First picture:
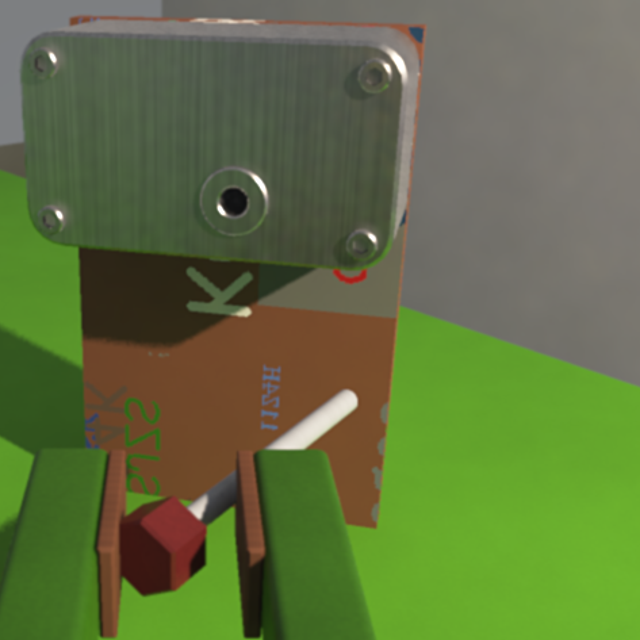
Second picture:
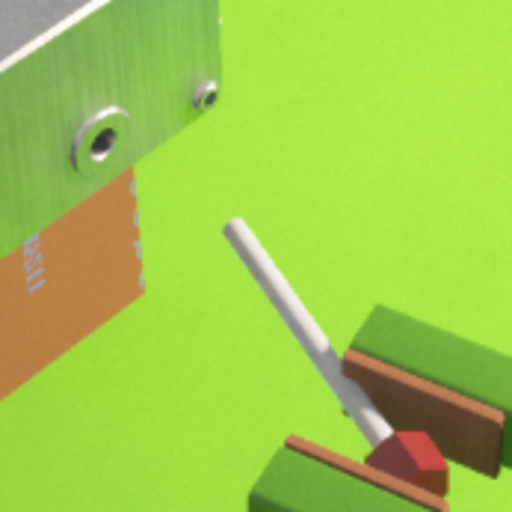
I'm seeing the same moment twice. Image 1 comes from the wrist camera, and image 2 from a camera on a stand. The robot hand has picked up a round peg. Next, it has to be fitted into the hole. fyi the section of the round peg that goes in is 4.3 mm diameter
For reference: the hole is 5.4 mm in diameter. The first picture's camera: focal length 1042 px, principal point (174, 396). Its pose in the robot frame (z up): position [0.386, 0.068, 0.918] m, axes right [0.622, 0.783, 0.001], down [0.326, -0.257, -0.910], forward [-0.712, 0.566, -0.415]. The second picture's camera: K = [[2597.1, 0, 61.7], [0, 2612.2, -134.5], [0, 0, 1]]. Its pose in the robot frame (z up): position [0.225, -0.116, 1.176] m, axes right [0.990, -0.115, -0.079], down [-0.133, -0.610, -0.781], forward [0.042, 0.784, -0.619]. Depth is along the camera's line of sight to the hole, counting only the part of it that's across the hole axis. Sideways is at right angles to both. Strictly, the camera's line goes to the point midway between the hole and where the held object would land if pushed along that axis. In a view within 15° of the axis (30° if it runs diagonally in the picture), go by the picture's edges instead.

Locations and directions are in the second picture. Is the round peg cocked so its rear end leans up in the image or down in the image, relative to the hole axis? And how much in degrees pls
15° down
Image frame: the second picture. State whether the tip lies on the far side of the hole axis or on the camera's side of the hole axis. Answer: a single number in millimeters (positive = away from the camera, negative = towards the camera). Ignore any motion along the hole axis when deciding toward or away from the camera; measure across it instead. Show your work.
The second picture: tip at (233, 227), hole at (103, 143)
The first picture: tip at (347, 400), hole at (233, 202)
Let g be the gap along the axis, d the offset away from the second picture's camera, and s the offset downward in the second picture
s ≈ -1.3 mm
In the second picture it looks 27.4 mm out along the axis: 0.83 g + 0.56 d = 27.4
In the first picture it looks 41.3 mm across the axis (right is positive): 0.97 d - 0.26 s = 41.3
Solving: g = 4.5 mm, d = 42.2 mm
Final answer: 42.2
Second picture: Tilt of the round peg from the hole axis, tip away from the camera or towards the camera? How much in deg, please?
10° away
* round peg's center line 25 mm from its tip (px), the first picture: (282, 450)
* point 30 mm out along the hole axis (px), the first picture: (189, 246)
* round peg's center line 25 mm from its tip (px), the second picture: (299, 321)
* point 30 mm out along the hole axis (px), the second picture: (230, 235)
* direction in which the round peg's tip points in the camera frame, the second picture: [-0.40, -0.54, 0.74]
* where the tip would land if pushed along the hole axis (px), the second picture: (215, 214)
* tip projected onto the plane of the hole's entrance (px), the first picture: (350, 390)
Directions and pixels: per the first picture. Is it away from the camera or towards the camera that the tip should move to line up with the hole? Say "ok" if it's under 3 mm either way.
towards
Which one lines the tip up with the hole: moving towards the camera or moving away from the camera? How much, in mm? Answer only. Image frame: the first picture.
21.2 mm towards
